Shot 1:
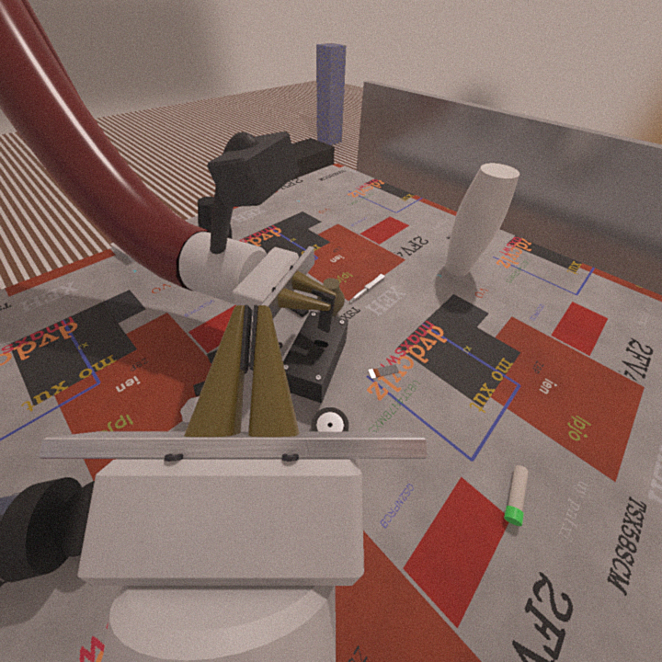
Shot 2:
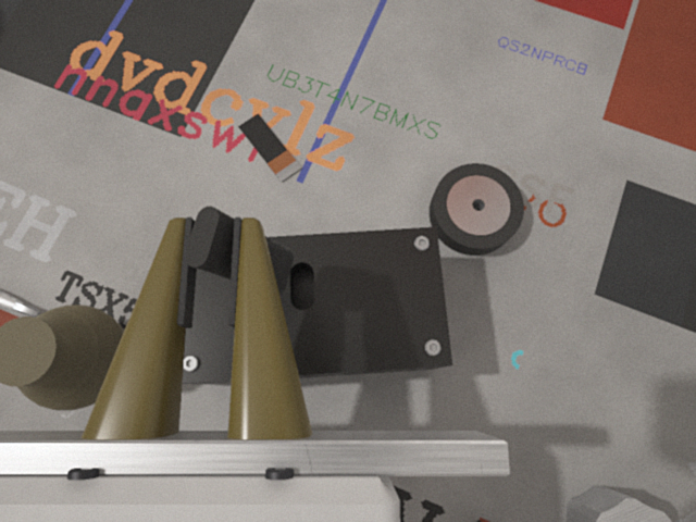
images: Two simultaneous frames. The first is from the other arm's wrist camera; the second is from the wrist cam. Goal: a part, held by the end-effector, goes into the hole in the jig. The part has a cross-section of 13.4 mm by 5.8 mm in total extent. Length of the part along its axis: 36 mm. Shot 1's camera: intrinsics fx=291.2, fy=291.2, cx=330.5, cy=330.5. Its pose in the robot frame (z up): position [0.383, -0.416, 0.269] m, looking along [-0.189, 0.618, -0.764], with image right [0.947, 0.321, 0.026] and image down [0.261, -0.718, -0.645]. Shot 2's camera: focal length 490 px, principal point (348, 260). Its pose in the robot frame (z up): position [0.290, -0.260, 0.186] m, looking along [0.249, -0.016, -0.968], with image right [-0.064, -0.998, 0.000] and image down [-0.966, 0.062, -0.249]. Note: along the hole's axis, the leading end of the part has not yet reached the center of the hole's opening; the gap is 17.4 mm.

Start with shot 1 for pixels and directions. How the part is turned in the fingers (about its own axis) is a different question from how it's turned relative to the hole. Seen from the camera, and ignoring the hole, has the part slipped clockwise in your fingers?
Yes
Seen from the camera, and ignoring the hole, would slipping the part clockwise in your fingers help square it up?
No
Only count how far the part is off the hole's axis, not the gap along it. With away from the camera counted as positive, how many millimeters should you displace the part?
-3.9 mm
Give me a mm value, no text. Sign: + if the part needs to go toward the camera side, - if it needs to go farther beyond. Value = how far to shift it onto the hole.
3.9
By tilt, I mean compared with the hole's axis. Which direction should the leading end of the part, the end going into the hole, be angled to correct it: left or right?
right
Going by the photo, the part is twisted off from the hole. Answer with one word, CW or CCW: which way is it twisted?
CW
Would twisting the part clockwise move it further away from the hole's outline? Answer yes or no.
Yes
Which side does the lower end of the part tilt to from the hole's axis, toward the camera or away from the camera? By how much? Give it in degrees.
18 degrees toward
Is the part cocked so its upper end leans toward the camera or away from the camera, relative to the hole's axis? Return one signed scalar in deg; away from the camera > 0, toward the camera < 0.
18
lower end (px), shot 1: (323, 329)
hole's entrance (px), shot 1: (321, 343)
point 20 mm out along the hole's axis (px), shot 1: (321, 330)
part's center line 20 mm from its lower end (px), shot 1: (326, 311)
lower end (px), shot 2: (280, 271)
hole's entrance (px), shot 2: (302, 285)
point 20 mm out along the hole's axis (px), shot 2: (295, 271)
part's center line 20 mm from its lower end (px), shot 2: (242, 254)
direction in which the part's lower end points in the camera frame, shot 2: [0.33, 0.23, 0.92]
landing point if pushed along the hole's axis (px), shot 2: (288, 284)
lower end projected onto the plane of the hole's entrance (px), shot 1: (323, 340)
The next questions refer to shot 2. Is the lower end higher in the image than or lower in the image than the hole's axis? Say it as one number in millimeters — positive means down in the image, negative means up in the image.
-0.5
